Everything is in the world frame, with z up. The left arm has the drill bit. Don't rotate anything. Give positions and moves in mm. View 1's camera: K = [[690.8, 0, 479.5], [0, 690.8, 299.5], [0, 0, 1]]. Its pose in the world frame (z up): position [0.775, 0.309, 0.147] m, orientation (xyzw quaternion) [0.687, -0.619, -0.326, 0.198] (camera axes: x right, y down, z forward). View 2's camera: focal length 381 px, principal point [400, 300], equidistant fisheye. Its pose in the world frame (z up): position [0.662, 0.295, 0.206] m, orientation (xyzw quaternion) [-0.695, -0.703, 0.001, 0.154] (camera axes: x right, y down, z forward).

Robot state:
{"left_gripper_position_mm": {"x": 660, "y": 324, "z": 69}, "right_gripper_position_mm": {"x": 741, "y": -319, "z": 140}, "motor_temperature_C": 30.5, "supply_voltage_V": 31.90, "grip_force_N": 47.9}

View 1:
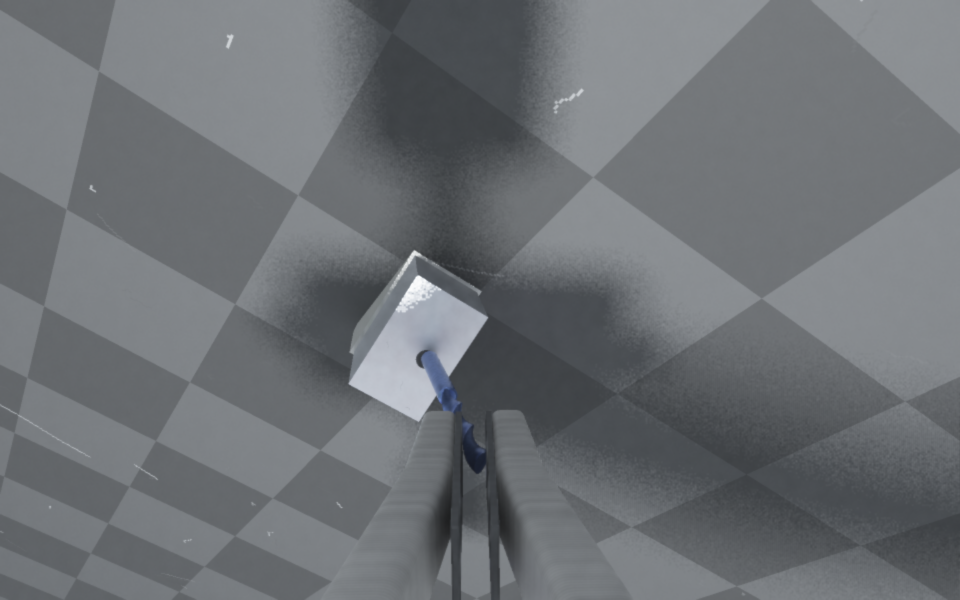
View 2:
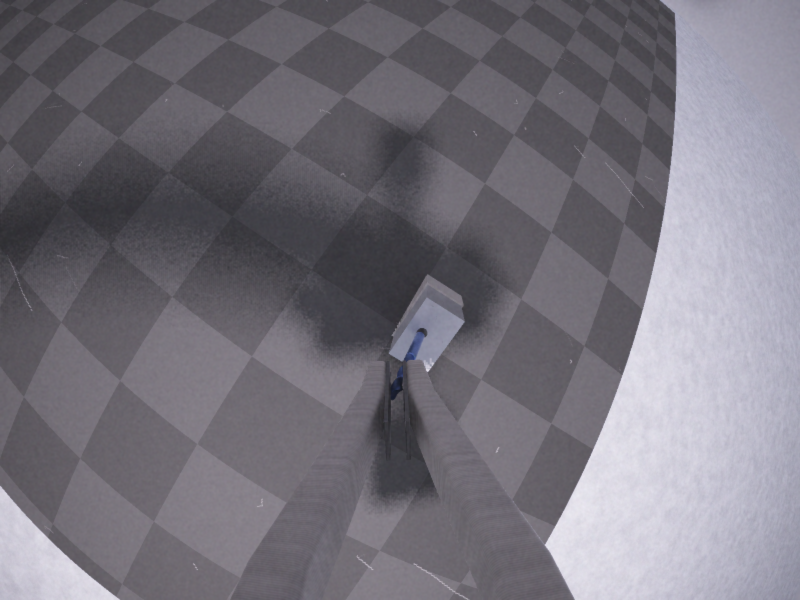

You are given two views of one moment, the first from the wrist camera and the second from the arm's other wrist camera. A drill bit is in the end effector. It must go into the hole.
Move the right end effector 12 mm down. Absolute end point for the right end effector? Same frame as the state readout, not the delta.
{"x": 741, "y": -319, "z": 128}
